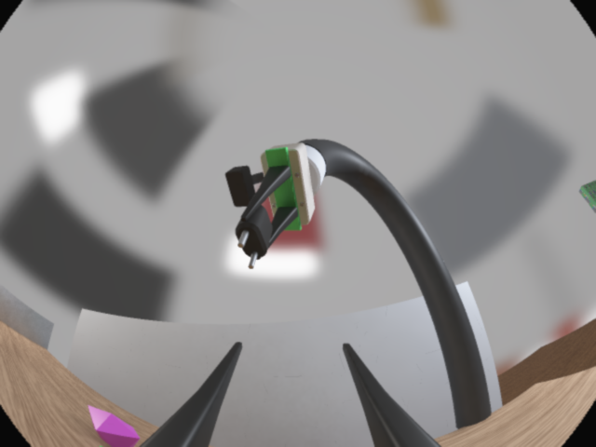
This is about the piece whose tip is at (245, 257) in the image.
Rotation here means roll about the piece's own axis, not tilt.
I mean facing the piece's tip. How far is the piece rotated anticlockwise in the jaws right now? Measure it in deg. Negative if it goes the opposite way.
5
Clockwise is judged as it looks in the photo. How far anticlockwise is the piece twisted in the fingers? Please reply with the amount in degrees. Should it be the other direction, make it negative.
5
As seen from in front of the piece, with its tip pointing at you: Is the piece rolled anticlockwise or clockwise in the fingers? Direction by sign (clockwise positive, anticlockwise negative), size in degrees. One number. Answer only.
-5
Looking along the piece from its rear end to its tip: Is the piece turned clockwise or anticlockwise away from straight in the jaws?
clockwise
